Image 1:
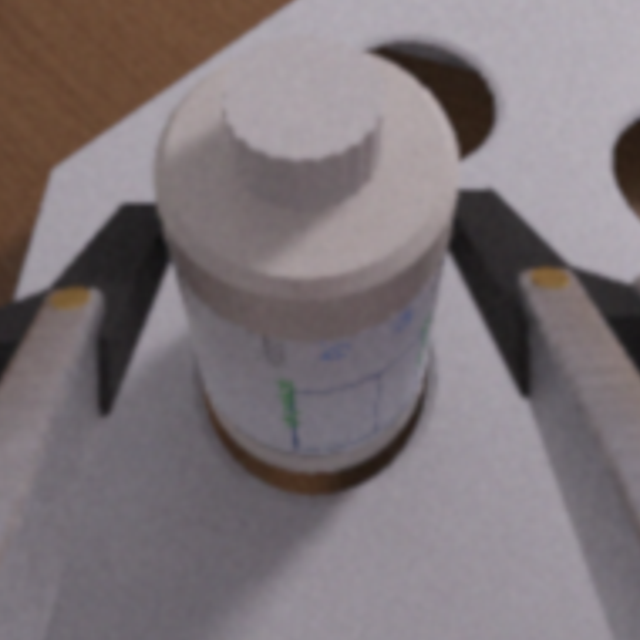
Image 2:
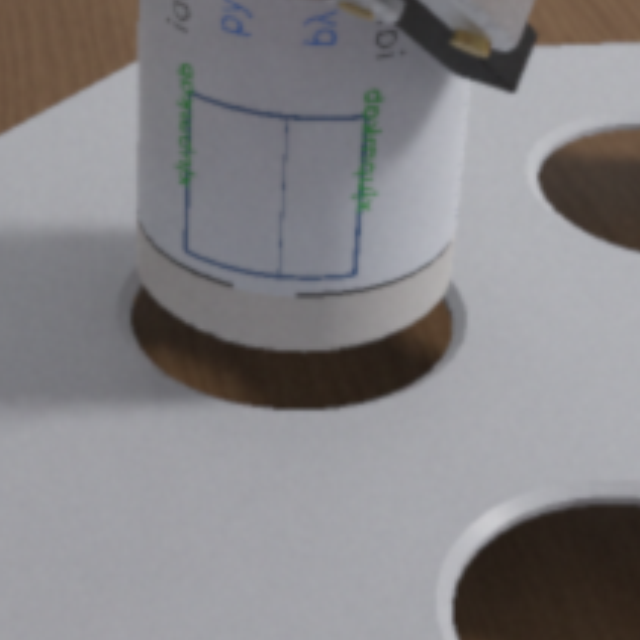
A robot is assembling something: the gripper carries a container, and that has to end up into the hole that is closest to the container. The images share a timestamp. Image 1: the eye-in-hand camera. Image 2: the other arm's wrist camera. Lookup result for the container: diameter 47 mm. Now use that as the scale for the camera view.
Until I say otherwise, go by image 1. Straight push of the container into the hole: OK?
Yes. It's lined up and straight, so guide it straight in.
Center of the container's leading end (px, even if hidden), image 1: (313, 347)
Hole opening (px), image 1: (314, 361)
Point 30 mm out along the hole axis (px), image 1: (311, 293)
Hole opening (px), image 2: (294, 308)
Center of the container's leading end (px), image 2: (294, 269)
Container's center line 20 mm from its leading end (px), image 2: (301, 154)
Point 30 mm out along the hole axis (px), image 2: (304, 136)
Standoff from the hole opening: 7.0 mm
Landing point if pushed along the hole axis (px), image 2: (292, 308)
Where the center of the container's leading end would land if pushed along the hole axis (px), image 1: (313, 362)
